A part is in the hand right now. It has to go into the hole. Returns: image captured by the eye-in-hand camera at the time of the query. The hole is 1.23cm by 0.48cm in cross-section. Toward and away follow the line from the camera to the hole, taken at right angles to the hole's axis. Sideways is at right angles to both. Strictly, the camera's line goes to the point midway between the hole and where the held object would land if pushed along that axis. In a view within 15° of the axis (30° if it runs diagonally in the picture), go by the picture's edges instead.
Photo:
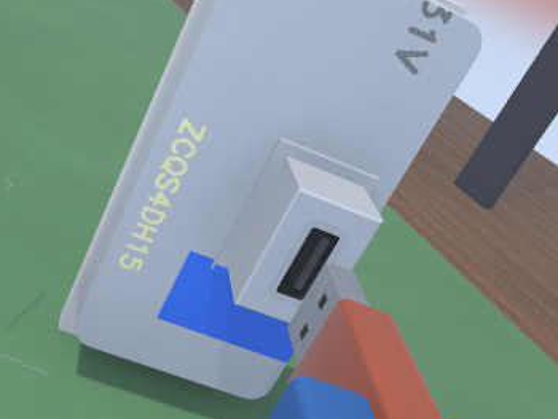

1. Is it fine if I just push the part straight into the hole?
Yes. It's lined up and straight, so slide it straight in.

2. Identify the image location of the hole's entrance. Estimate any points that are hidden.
[307, 264]

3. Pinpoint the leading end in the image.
[319, 300]

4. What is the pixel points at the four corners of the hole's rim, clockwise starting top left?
[312, 226], [340, 237], [302, 301], [275, 291]

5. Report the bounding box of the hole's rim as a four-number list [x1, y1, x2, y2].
[275, 226, 340, 301]

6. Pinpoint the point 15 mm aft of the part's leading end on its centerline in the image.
[342, 362]

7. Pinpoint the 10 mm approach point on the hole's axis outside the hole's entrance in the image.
[319, 299]

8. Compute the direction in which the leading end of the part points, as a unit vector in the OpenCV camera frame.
[-0.01, -0.50, 0.87]

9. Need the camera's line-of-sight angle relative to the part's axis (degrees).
34.0

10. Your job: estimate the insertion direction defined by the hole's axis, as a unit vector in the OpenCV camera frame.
[0.00, -0.50, 0.87]

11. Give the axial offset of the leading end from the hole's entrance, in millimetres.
10.4

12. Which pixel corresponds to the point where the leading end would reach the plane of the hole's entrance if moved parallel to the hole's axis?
[307, 264]

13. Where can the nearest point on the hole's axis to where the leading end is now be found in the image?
[320, 300]

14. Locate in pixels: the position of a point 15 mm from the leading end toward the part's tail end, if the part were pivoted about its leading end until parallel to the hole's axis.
[342, 362]
